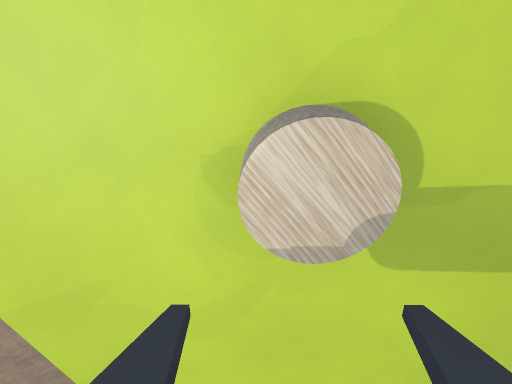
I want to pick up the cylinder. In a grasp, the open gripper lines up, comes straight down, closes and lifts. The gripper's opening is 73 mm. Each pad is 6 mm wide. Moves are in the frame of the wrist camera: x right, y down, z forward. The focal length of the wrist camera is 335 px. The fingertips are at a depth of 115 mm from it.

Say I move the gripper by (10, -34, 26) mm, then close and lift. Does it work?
Yes.

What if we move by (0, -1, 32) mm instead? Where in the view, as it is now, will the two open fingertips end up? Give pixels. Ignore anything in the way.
(204, 282) and (370, 282)

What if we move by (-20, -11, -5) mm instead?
(127, 280) and (349, 280)

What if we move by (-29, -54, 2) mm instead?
(108, 154) and (317, 151)

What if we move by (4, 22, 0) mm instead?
(200, 372) and (413, 374)

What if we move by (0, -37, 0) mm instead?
(189, 204) and (403, 202)

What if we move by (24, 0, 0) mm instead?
(259, 309) and (474, 309)

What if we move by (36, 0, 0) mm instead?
(294, 309) and (509, 309)
